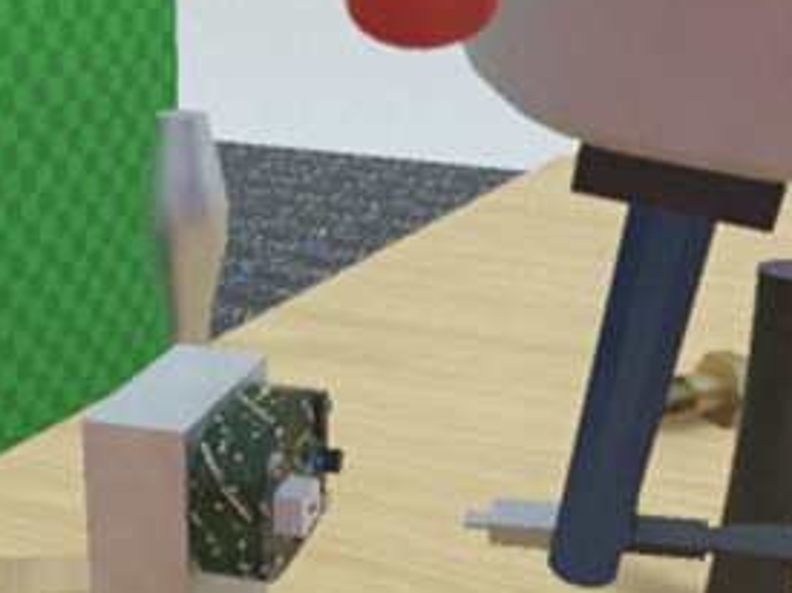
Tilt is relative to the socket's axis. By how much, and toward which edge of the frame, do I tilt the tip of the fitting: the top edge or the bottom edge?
2.6° toward the top edge
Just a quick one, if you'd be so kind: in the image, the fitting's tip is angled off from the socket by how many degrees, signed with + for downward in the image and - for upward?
+2.6°
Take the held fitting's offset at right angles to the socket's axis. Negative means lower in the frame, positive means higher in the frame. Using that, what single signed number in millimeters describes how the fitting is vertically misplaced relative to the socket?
+2 mm
